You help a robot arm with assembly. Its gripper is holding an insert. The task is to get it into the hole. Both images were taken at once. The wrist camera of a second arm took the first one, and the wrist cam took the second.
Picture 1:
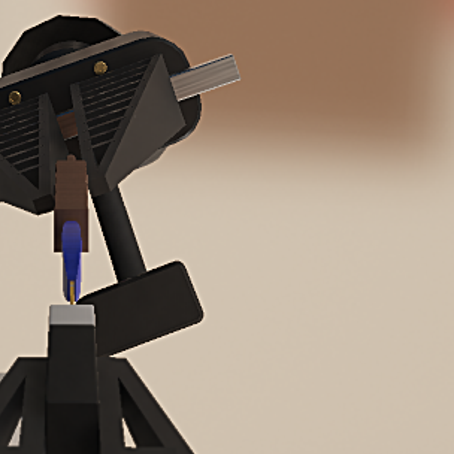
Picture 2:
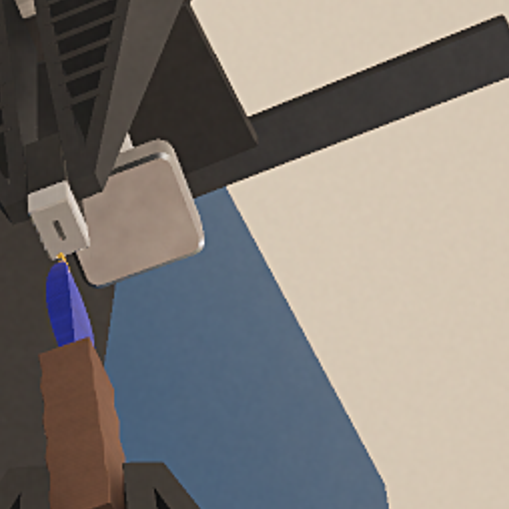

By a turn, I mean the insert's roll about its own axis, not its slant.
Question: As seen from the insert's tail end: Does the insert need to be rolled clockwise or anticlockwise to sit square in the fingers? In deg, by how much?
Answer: 19° clockwise
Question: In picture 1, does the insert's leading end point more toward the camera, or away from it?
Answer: toward
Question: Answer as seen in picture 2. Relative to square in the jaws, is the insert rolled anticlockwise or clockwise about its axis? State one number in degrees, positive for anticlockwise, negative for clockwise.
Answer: 19
